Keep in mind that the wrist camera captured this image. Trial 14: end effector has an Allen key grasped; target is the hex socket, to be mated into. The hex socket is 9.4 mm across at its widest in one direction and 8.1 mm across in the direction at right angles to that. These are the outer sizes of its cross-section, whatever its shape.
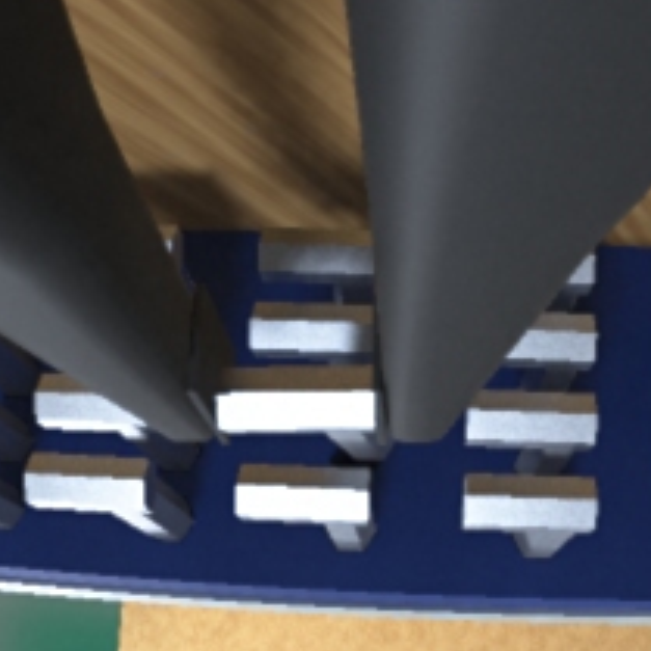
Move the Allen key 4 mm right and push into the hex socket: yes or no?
No. That move goes the wrong way. Tilt the Allen key's rear end 3° right and 7° up in the image, pivoting on its tip. Roll it 2° clockwise, as seen from its rear end. Shift the Allen key 4 mm left. Then slide it straight in.

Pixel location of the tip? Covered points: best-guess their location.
(371, 437)

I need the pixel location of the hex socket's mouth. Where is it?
(355, 458)

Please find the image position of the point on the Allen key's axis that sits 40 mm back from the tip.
(343, 403)

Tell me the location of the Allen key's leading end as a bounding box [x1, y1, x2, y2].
[349, 417, 392, 457]

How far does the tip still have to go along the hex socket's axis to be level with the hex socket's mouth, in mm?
Can't tell exactly from nearly end-on: probably 5 to 25 mm. A look from the side would settle it.

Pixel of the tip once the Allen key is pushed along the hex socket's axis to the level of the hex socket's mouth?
(374, 459)

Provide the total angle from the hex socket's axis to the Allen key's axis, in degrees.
8°
